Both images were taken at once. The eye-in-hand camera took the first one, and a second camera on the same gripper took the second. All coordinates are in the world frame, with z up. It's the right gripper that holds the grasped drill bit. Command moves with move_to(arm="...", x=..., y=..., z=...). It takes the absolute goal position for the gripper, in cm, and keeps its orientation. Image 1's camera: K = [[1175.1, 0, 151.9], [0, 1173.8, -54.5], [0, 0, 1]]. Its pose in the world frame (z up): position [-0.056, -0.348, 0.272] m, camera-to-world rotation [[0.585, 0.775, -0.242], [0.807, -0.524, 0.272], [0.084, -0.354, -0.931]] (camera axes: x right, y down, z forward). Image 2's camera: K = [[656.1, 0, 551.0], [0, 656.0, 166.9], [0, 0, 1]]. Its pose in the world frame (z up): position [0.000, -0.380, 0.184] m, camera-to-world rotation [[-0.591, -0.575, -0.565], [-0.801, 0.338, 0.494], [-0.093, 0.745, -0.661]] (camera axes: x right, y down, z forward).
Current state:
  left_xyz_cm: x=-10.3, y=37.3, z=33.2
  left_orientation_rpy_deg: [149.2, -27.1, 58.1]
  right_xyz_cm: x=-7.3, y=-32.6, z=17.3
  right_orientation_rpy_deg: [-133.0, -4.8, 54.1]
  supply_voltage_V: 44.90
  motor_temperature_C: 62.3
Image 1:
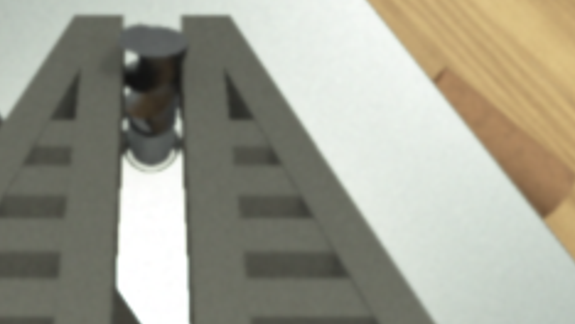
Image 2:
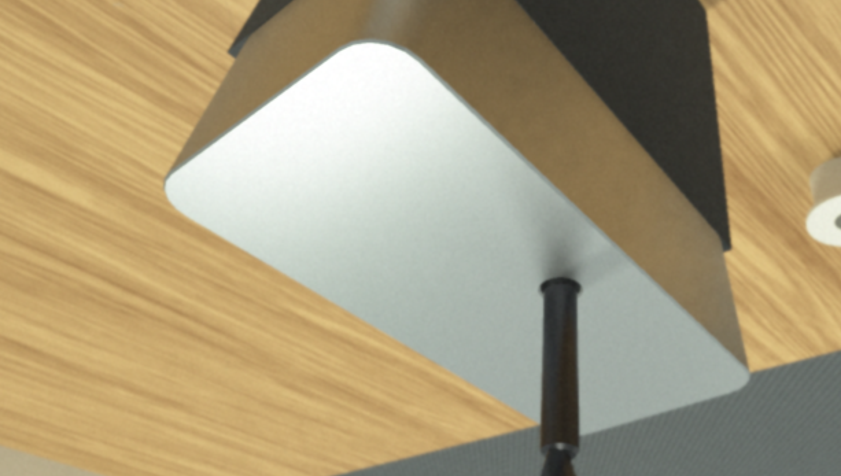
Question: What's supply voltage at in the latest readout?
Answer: 44.90 V

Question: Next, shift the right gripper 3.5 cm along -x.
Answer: move_to(arm="right", x=-10.8, y=-32.6, z=17.3)

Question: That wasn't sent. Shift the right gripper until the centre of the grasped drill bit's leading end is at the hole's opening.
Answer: move_to(arm="right", x=-7.3, y=-32.6, z=17.3)
